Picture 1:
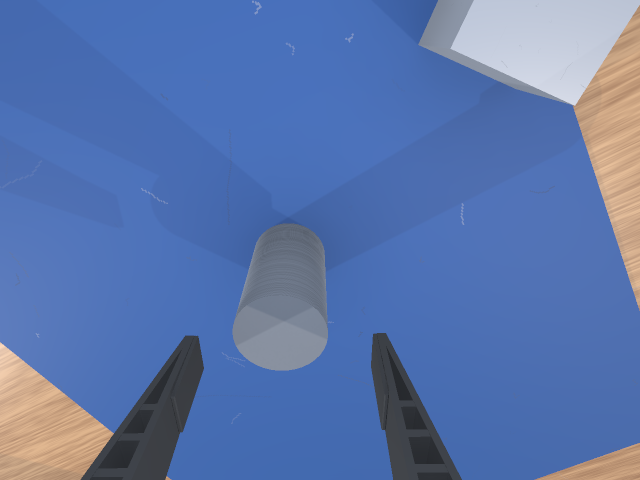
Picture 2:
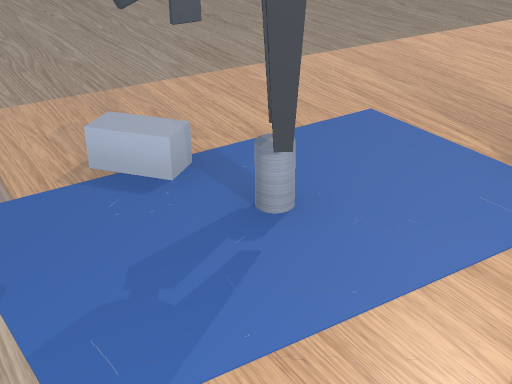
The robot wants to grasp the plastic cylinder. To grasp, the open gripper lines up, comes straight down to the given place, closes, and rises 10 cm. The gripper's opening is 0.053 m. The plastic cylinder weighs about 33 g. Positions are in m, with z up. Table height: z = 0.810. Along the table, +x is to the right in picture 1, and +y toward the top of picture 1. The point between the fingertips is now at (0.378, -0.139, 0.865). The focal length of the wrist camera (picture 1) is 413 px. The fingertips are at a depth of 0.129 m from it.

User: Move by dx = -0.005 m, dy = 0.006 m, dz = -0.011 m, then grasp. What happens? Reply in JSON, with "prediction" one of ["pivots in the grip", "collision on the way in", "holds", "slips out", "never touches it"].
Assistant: {"prediction": "holds"}

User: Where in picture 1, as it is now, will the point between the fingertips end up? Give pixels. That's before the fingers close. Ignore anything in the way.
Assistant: (273, 315)
